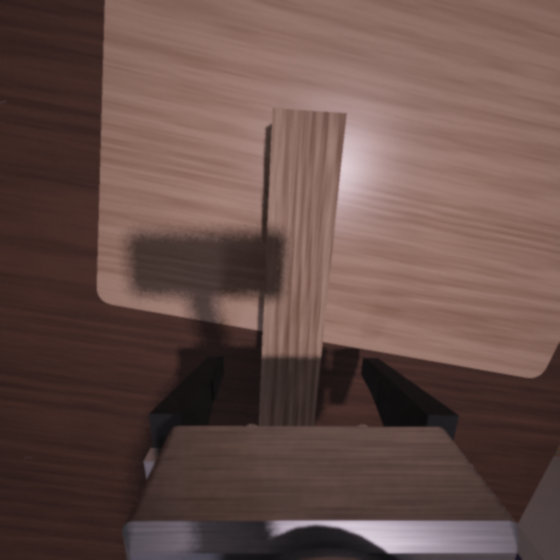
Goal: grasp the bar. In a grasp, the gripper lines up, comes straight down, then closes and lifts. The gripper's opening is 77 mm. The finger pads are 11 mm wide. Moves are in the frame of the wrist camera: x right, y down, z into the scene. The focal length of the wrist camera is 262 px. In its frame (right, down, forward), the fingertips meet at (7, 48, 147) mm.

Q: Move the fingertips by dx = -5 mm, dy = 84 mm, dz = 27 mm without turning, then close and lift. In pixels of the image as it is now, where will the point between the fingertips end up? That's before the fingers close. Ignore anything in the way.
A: (283, 479)

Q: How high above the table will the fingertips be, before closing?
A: 11 mm

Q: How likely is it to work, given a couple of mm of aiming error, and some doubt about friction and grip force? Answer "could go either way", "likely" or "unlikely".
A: likely
